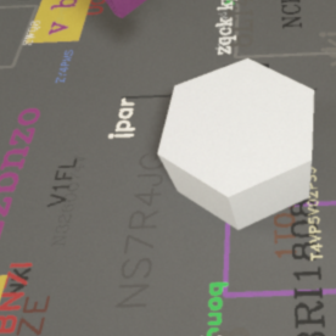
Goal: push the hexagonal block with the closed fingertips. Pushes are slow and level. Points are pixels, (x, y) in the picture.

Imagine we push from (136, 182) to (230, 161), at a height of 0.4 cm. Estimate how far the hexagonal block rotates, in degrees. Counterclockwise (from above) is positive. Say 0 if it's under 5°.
0
